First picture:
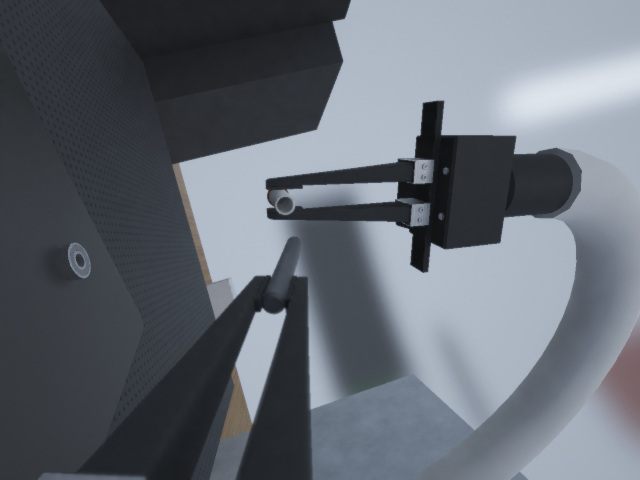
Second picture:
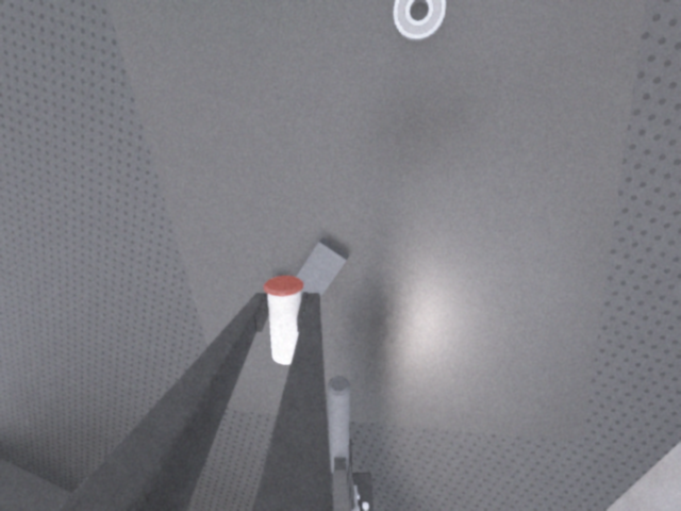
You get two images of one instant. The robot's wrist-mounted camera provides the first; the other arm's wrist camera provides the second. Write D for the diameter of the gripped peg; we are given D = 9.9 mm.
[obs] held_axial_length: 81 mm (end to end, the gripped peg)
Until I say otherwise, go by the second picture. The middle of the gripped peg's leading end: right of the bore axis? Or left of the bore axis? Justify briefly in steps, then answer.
Leading end at (338,384), bore at (288,355)
Gap along the axis ≈ 12.4 mm
Pushed straight in, it lands at (338,360)
Its miss has a component of 50.4 px right
Scale that way ≈ 2.34 px/mm
Offset = 50.4 / 2.34 = 21.5 mm
Answer: right
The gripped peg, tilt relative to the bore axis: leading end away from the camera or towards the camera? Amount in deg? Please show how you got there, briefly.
Leading end at (338,384)
50 mm back along its center line: (339,441)
If it were straight, that would be at (339,468)
The difference has a component of 24.5 px away from the camera
At about 1.73 px/mm, that's 24.5 / 1.73 = 14.2 mm
Its tail end leans asin(14.2 / 50) = 16° that way, so its leading end points towards the camera
Answer: towards, 16 degrees
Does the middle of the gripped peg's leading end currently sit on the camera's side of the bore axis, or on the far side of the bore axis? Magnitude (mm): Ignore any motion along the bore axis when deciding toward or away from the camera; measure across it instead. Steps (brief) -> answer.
The second picture: leading end at (338,384), bore at (288,355)
The first picture: leading end at (294,243), bore at (285,205)
Let g be the gap along the axis, d the offset away from the second picture's camera, and s the offset to the right in the second picture
s ≈ 21.5 mm
In the second picture it looks 14.2 mm out along the axis: 0.81 g - 0.58 d + 0.05 s = 14.2
In the first picture it looks -10.5 mm across the axis (right is positive): -0.74 d - 0.68 s = -10.5
Solving: g = 12.2 mm, d = -5.6 mm
Answer: camera's side, 5.6 mm
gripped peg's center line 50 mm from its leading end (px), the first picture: (283,274)
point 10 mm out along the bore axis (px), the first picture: (287,208)
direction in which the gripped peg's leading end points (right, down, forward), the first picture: [0.05, -0.28, 0.96]
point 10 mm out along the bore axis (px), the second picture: (289,374)
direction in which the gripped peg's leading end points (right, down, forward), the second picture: [-0.01, -0.80, -0.60]
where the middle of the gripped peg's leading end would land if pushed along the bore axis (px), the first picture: (291,237)
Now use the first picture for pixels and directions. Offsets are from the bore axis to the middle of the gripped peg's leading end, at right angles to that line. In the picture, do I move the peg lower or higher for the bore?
Move it higher in the picture.
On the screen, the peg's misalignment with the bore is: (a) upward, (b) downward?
(b) downward
